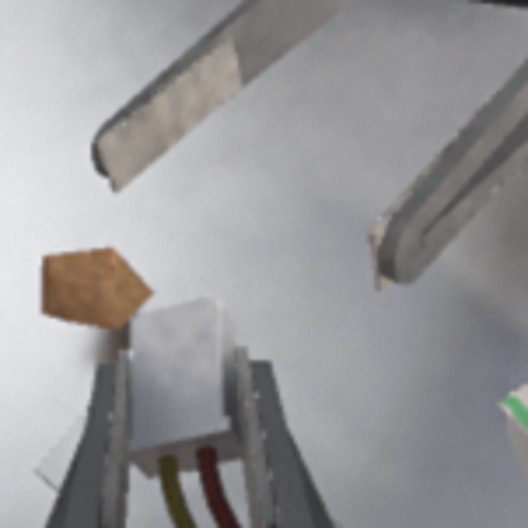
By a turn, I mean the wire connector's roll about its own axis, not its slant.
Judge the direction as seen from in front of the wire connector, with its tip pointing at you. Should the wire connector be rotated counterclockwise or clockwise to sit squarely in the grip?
Counterclockwise
